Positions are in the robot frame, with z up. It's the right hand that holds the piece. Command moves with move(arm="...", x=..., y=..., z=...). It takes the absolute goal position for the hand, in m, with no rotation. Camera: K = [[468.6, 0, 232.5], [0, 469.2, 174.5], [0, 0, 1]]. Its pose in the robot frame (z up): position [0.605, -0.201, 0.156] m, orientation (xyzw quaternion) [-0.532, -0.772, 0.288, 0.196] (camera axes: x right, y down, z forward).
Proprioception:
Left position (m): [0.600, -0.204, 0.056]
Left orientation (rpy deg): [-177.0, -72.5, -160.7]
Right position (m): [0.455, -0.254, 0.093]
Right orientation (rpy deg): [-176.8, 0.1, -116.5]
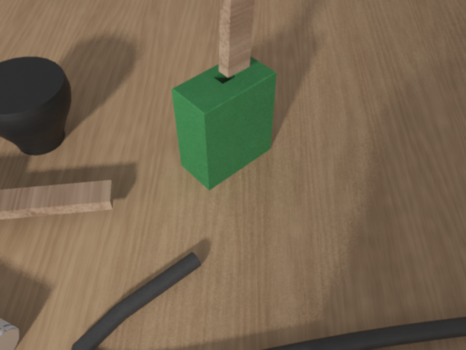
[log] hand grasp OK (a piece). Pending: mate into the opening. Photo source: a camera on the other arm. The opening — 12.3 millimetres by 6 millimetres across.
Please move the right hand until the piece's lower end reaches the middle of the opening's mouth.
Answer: move(arm="right", x=0.453, y=-0.257, z=0.088)

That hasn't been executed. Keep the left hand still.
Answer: move(arm="left", x=0.600, y=-0.204, z=0.056)
